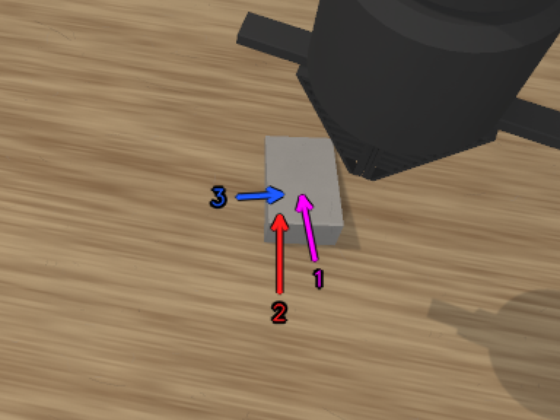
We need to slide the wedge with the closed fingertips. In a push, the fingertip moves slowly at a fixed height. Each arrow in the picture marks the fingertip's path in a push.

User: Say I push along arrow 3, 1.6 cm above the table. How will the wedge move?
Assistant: It slides along with almost no turn.
